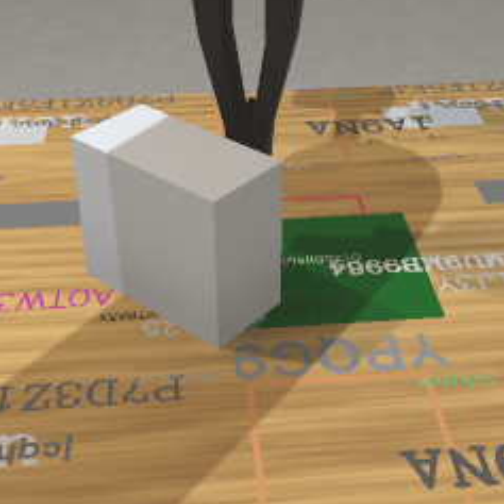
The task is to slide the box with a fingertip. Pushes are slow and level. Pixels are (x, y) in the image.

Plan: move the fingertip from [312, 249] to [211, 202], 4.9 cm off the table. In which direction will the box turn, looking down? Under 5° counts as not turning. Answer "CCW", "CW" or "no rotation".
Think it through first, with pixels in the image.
In the image, it goes mostly left.
The center of mass is at [178, 221]. Projected to the push's height, it's at [176, 186].
The push's line passes through the center of mass.
Pushing left, through the center of mass, slides it with almost no turn.
Answer: no rotation
